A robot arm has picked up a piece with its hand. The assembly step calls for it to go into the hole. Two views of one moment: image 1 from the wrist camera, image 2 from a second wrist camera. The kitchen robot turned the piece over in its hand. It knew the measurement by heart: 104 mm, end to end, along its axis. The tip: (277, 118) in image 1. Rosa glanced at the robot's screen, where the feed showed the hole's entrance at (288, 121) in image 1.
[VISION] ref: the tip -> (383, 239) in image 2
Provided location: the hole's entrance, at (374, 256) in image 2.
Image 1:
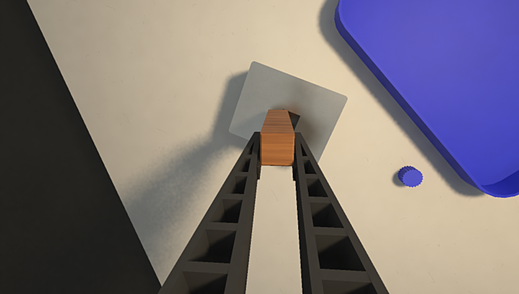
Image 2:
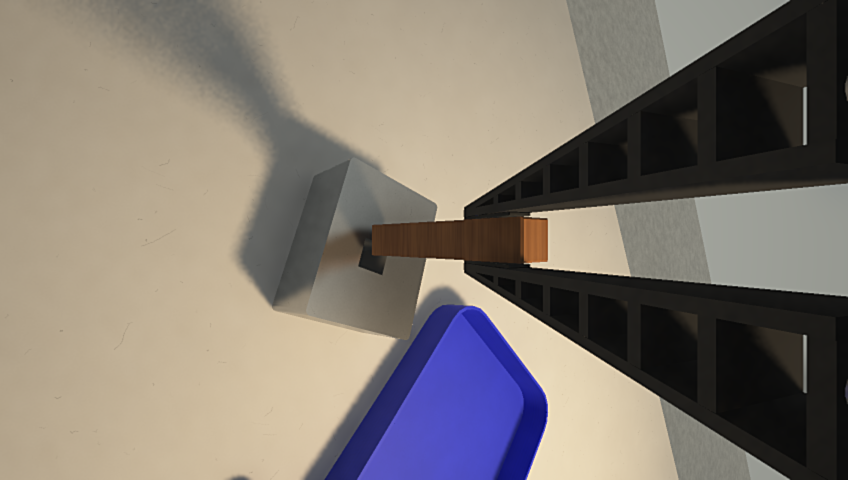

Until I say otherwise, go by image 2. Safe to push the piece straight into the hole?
No. Swing the piece's tail end 5° up in the image and 2° farther from the camera, pivoting on its tip. Turn it 20° clockwise, as seen from its tail end. Move the piece 9 mm down in the image and 3 mm closer to the camera. Then push it straight in.
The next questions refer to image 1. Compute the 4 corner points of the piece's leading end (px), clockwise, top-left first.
(269, 110), (286, 110), (285, 127), (269, 127)
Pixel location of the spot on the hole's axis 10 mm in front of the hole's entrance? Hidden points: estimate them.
(287, 122)
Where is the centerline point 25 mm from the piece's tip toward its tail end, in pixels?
(277, 123)
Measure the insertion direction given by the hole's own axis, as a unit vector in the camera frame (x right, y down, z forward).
[0.16, -0.23, 0.96]
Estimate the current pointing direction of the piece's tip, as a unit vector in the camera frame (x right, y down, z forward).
[0.08, -0.27, 0.96]
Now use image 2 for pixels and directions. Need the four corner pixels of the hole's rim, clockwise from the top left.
(365, 237), (389, 247), (382, 275), (357, 266)
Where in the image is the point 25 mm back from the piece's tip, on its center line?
(409, 239)
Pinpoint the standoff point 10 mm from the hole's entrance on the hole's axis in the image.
(383, 255)
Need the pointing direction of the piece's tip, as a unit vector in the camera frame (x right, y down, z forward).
[-0.64, 0.00, 0.77]
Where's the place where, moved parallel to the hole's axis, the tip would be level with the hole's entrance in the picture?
(376, 240)
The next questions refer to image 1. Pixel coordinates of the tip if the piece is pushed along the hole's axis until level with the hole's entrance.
(278, 118)
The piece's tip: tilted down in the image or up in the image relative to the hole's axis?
up
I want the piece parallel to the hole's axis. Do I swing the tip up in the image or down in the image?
down
